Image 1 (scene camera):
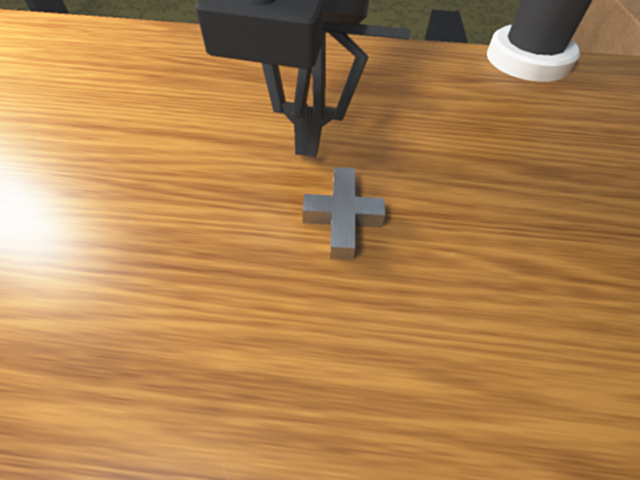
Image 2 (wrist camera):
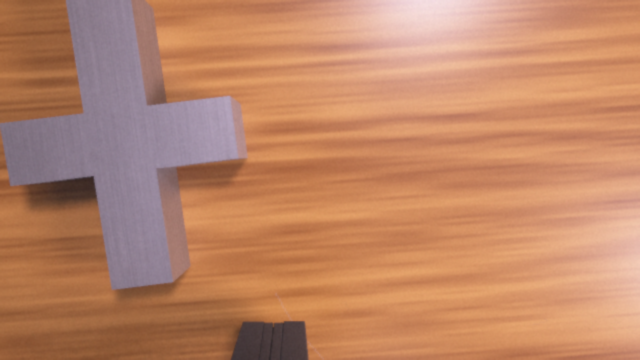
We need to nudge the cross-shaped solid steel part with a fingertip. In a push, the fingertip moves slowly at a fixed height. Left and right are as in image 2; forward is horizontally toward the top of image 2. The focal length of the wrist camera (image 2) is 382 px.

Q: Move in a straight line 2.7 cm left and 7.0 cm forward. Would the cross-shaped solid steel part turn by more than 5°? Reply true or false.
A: true
